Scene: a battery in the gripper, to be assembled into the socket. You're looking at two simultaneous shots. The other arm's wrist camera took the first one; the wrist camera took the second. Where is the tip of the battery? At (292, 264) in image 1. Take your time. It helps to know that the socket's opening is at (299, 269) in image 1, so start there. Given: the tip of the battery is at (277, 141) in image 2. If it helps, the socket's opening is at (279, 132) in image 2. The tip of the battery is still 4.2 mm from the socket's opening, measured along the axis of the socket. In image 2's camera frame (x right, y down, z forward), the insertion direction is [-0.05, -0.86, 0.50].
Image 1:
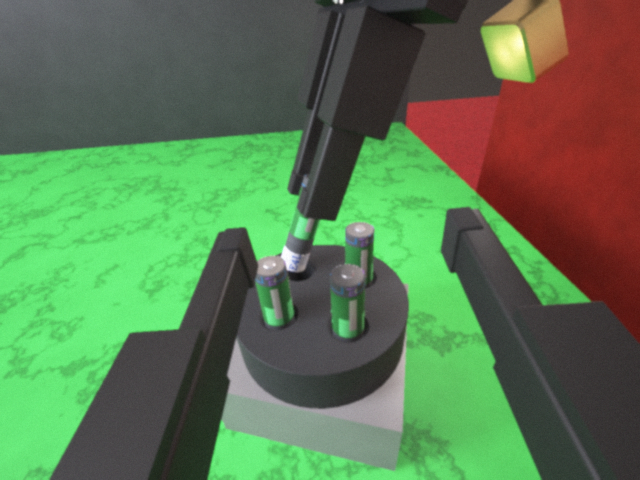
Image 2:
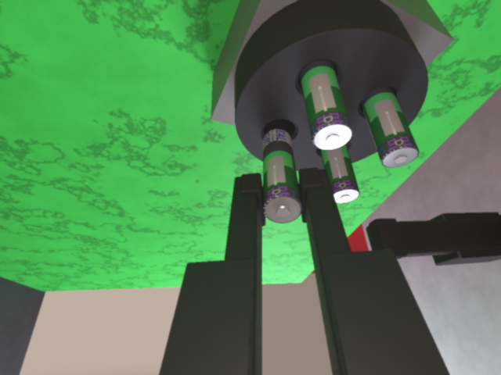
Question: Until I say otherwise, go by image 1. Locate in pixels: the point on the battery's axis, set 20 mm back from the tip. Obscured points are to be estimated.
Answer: (300, 240)

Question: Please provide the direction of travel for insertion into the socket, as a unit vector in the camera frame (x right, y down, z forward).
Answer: [0.06, 0.82, 0.58]

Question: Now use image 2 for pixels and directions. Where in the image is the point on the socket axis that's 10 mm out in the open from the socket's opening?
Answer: (281, 144)

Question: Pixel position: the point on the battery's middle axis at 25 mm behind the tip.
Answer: (278, 163)

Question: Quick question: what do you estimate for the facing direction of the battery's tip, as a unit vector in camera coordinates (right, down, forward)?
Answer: [0.01, -0.63, 0.78]

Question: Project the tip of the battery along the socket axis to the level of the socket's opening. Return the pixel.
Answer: (276, 136)

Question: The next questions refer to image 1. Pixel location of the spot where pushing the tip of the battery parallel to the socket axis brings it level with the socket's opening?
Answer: (293, 269)

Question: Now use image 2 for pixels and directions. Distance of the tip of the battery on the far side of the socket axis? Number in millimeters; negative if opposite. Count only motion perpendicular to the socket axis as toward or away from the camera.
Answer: +3.7

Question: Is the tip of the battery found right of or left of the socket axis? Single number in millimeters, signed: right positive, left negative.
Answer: -2.3

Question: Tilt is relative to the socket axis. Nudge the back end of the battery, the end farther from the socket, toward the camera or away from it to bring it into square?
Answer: Away from it

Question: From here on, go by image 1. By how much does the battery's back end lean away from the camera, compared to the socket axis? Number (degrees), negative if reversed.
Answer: +5

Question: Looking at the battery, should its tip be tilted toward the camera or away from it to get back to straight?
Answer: away
